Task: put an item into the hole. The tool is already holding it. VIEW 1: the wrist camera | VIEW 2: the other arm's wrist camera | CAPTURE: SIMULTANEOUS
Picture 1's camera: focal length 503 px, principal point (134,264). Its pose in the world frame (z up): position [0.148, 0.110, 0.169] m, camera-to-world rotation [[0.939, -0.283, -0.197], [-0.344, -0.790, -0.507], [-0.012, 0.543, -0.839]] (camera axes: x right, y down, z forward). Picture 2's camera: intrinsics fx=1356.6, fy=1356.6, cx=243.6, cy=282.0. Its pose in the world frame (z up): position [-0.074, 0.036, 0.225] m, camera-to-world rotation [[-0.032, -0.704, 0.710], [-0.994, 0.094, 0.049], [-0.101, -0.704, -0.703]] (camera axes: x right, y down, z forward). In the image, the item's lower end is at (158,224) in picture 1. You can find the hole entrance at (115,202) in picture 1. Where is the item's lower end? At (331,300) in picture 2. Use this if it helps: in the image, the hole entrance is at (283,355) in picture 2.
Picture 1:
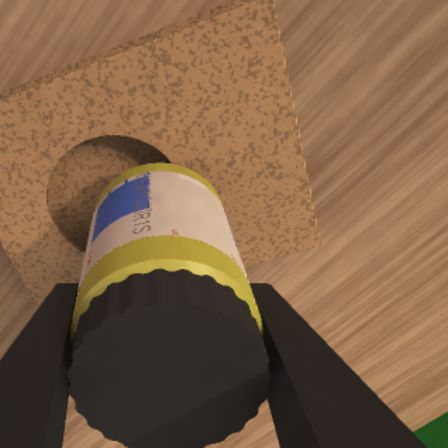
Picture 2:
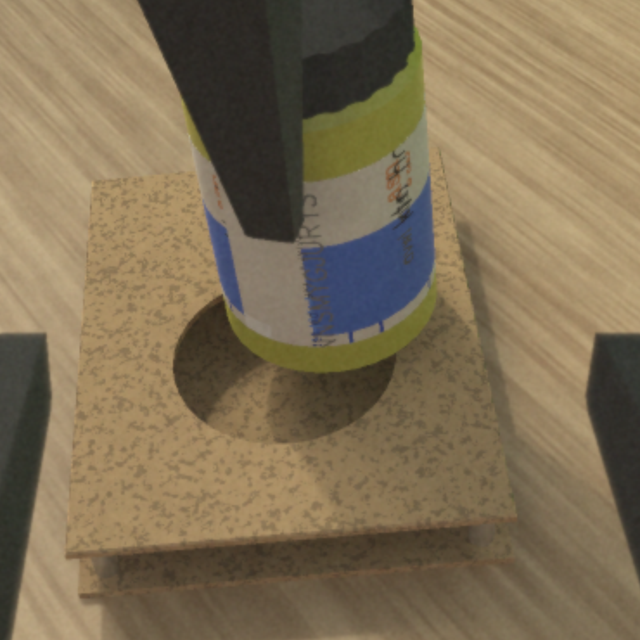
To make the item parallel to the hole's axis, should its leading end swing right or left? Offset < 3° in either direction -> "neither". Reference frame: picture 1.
neither

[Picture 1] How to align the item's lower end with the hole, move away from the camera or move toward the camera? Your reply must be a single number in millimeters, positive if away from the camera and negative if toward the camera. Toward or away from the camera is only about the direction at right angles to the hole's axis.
-6.3

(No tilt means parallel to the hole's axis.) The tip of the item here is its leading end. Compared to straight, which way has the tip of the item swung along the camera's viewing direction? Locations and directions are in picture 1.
Away from the camera

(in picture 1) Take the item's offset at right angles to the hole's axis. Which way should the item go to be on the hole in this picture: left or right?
left
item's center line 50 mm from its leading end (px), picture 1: (163,310)
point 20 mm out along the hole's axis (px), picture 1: (112,231)
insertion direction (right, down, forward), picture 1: [0.01, -0.54, 0.84]
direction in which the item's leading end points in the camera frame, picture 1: [0.01, -0.51, 0.86]
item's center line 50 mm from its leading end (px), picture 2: (305,111)
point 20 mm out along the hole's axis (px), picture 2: (275,287)
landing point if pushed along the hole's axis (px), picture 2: (332,310)
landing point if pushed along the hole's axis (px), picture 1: (158,219)

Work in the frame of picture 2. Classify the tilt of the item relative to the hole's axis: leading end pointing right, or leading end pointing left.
right

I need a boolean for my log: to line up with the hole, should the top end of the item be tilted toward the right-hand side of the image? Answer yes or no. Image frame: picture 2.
yes
